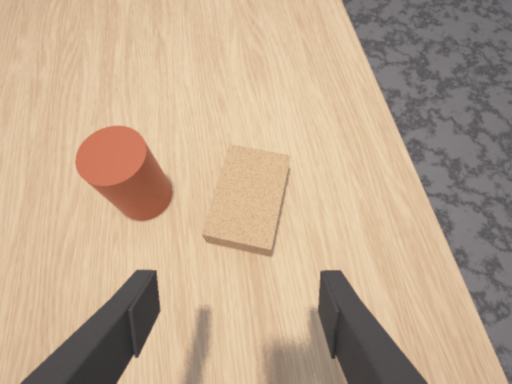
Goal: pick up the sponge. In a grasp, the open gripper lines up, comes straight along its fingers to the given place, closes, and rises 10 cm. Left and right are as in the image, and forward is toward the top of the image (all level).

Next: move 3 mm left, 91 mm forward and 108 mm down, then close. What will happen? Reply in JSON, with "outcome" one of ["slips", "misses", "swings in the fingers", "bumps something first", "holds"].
{"outcome": "holds"}
